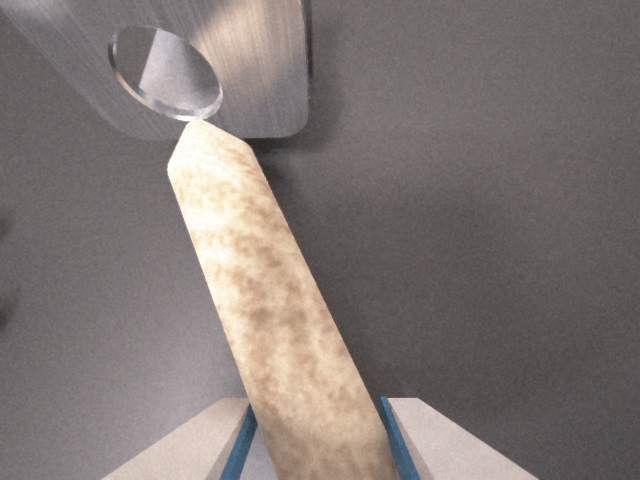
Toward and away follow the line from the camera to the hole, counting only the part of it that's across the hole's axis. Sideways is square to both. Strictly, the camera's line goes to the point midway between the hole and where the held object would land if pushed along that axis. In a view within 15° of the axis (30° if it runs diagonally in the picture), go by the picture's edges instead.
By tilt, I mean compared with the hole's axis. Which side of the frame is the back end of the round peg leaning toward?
Right
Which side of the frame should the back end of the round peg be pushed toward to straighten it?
Left
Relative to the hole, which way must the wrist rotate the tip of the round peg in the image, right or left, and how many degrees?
Right, 23 degrees
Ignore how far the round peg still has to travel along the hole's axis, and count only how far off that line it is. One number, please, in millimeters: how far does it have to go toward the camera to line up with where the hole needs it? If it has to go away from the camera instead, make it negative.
+7.4 mm
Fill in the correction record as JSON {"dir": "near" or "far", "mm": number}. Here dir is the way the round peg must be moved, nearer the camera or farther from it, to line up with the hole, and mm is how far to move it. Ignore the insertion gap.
{"dir": "near", "mm": 7.4}
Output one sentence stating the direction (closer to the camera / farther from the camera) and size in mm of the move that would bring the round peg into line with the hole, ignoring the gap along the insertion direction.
Move it 7.4 mm closer to the camera.
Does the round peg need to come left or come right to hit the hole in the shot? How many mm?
Left, 9.0 mm
